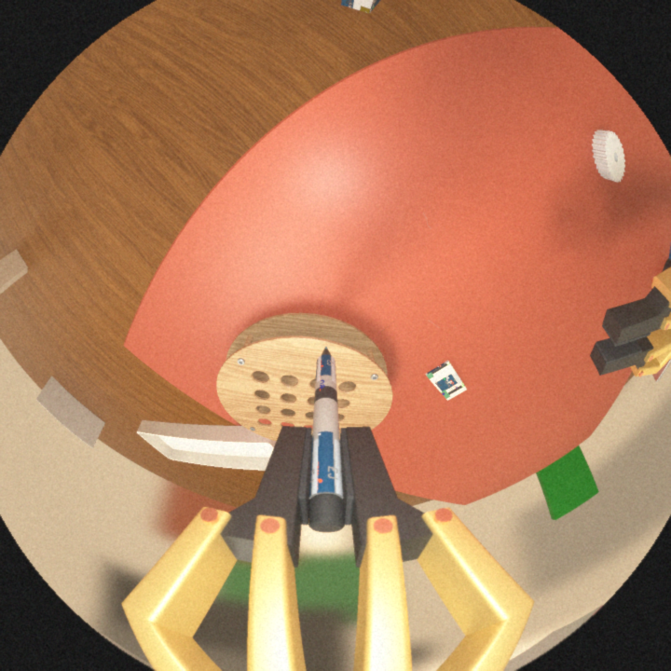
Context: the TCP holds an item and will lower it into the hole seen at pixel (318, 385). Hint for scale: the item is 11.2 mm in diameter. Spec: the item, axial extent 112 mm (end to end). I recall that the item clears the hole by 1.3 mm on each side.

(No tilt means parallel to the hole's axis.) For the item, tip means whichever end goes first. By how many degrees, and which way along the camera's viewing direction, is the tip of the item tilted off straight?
11° away from the camera

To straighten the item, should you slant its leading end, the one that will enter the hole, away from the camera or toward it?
toward

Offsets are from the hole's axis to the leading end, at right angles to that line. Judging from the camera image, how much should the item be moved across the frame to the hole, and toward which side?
4.5 mm toward the left

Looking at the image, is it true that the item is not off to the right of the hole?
No

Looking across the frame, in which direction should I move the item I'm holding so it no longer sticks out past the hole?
To the left.

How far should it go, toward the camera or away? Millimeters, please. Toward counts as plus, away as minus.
-40.3 mm

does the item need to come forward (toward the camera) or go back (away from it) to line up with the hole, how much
back, 40.3 mm

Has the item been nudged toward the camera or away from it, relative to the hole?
Toward it
